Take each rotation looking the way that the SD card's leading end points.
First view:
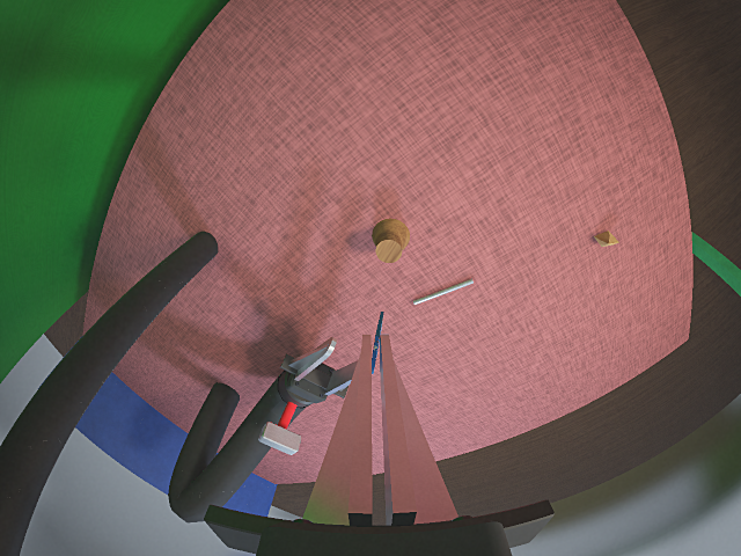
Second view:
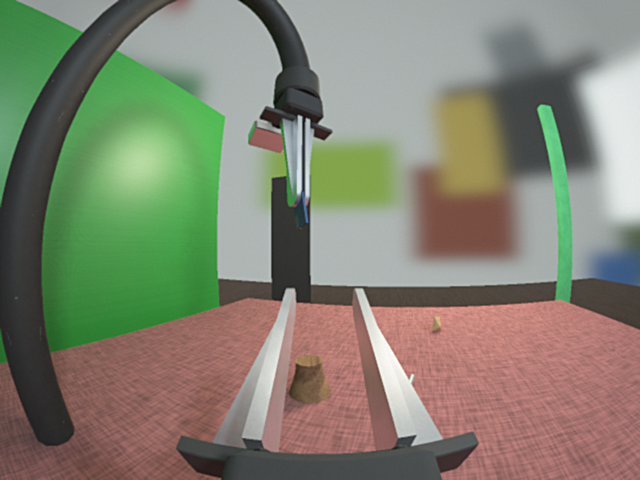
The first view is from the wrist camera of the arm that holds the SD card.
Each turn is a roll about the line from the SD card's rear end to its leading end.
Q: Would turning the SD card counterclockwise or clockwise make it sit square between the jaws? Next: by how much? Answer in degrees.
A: Counterclockwise, 7°
